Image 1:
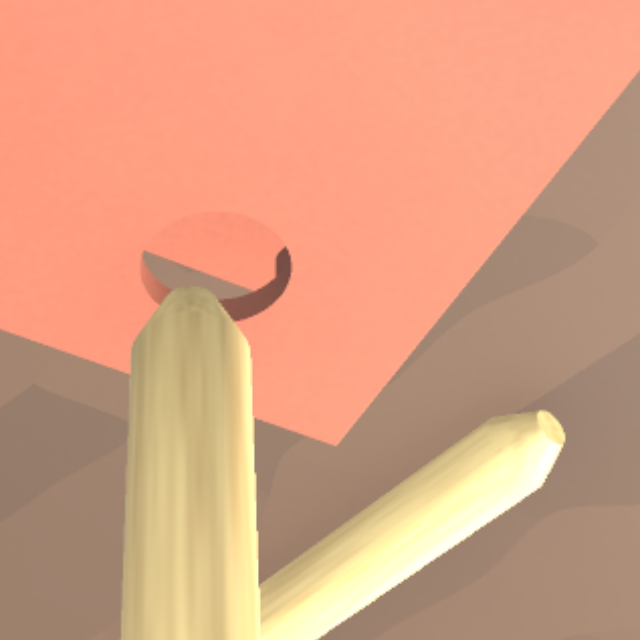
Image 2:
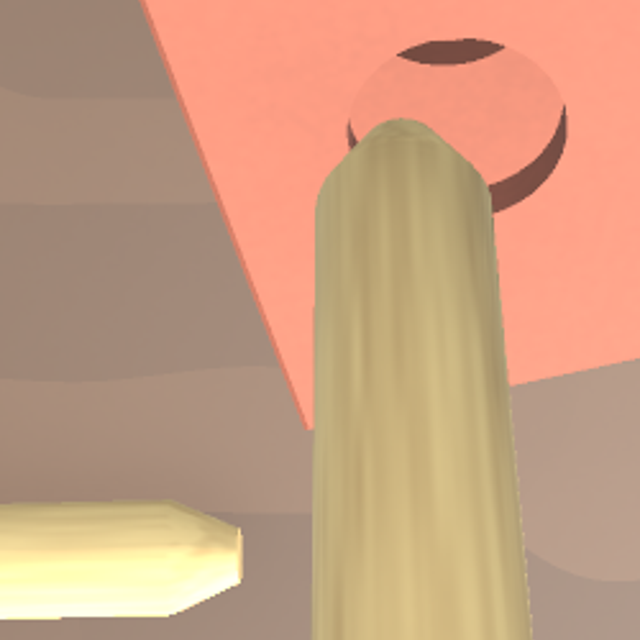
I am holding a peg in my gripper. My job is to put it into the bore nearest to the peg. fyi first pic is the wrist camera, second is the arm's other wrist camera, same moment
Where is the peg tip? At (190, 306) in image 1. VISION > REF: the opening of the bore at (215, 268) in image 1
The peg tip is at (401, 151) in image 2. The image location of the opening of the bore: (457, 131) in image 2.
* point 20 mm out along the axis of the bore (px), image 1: (218, 458)
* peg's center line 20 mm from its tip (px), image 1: (190, 499)
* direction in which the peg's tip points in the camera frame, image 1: [0.00, -0.62, 0.78]
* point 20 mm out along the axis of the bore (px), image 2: (475, 366)
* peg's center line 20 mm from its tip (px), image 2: (411, 393)
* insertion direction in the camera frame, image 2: [-0.02, -0.57, 0.82]
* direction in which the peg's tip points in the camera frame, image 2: [-0.02, -0.57, 0.82]
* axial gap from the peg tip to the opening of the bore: 1.7 mm
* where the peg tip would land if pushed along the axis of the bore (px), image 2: (400, 133)
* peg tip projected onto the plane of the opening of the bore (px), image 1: (190, 291)

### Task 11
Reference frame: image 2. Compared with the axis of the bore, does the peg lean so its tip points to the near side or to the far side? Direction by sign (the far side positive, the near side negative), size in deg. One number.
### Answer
0
